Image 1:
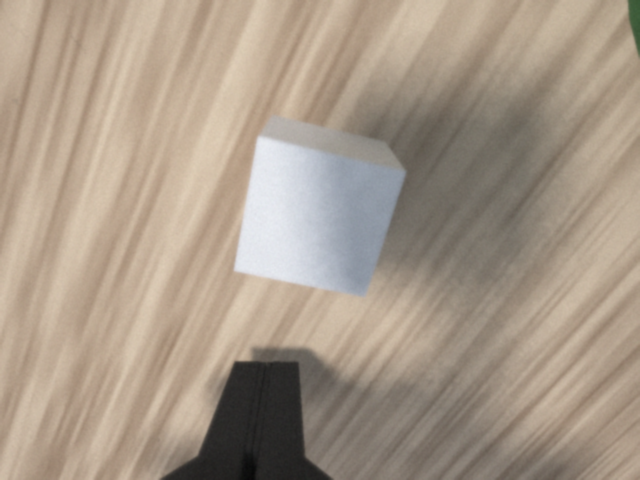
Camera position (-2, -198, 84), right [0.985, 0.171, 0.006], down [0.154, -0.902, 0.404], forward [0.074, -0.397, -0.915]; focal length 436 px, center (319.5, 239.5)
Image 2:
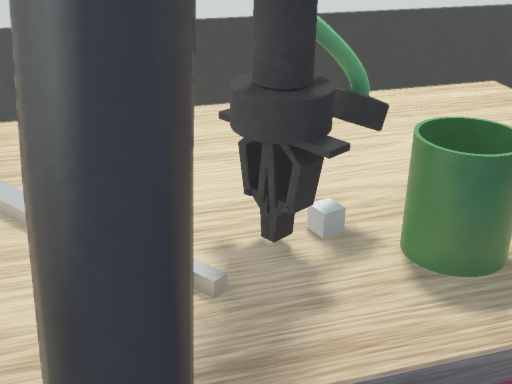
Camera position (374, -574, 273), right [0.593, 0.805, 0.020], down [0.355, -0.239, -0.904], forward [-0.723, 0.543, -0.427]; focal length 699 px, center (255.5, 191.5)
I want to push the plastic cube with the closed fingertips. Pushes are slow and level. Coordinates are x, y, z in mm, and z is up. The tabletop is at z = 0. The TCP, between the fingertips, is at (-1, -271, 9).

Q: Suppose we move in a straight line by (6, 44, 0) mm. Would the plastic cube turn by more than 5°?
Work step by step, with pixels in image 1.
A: The push goes from (268, 400) to (329, 225).
In image 1, it goes mostly up.
The center of mass is at (316, 200).
The push's line passes right of the center of mass.
Pushing up, right of the center of mass, turns it counterclockwise.
Answer: Yes.

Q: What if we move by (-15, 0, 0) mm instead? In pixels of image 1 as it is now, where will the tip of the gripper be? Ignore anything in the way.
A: (200, 391)

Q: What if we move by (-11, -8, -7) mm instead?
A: (222, 397)

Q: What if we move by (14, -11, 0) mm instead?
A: (320, 444)

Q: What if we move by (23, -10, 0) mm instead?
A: (361, 444)
